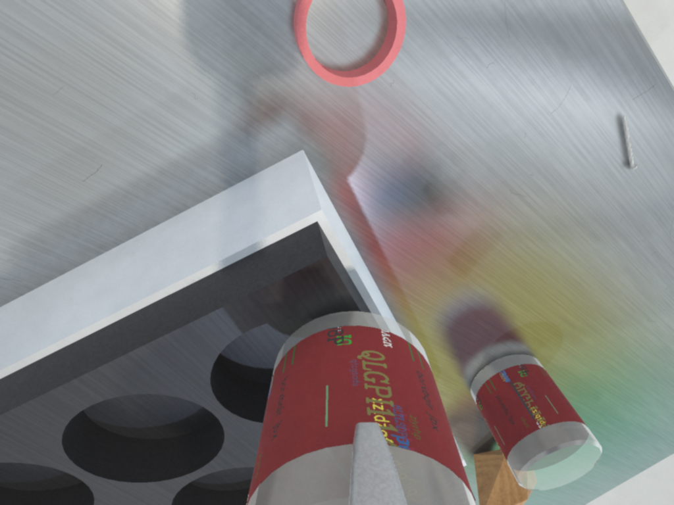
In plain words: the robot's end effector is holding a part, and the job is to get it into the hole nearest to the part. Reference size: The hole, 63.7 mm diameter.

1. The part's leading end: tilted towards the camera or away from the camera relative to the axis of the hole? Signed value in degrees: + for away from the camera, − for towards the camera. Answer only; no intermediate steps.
+12.9
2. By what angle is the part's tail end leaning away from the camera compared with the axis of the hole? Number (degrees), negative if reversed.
-12.9
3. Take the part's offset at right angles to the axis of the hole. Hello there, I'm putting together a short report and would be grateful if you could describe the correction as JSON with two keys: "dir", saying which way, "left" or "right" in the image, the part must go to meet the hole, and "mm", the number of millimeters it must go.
{"dir": "left", "mm": 23}
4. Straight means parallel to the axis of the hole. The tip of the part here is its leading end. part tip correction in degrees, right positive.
-8.5
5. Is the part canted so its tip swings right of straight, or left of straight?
Right
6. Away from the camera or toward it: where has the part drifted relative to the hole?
Toward it
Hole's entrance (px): (291, 376)
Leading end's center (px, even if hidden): (351, 375)
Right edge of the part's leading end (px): (423, 366)
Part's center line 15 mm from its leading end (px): (353, 402)
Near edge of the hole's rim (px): (277, 320)
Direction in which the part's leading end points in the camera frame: [0.00, -0.38, 0.92]
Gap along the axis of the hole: 8 mm
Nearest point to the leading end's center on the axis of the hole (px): (293, 392)
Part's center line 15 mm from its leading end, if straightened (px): (360, 408)
